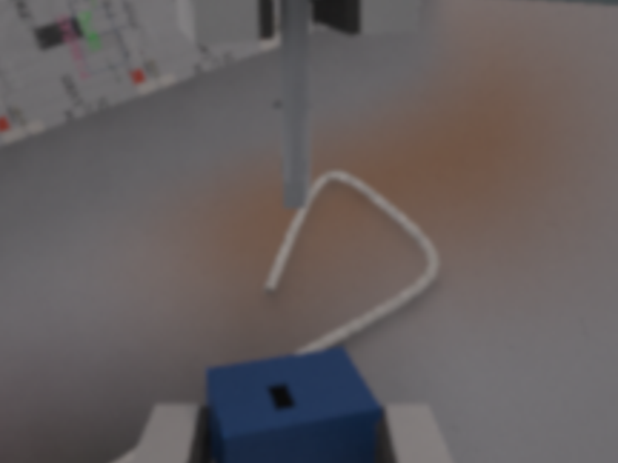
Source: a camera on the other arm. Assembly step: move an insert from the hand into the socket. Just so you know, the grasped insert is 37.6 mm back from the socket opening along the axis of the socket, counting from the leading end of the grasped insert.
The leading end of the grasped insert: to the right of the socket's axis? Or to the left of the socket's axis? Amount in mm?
1.8 mm right
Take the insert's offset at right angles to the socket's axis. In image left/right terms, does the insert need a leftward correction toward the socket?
Yes
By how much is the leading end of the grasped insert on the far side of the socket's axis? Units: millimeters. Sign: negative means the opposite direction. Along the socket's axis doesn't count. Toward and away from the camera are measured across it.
-1.9
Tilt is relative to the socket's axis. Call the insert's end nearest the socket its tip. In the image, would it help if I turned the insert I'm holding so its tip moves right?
No
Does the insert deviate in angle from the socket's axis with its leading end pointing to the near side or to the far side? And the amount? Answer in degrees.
1.0 deg to the far side
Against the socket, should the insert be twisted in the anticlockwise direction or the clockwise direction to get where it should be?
anticlockwise
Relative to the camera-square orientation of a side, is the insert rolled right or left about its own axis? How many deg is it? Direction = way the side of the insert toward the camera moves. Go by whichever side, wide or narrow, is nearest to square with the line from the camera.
Unclear from this view: probably between 23.0 deg left and 6.0 deg right. A closer look or another angle would help.
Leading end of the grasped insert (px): (297, 201)
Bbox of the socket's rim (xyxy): [266, 383, 296, 411]
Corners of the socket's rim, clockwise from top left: (266, 386), (286, 383), (296, 407), (275, 411)
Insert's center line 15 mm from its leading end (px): (295, 105)
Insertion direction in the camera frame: [-0.02, 0.95, 0.32]
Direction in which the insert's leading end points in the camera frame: [0.02, 0.94, 0.34]
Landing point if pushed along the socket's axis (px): (291, 404)
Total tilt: 2.6 deg
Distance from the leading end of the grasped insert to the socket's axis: 2.6 mm
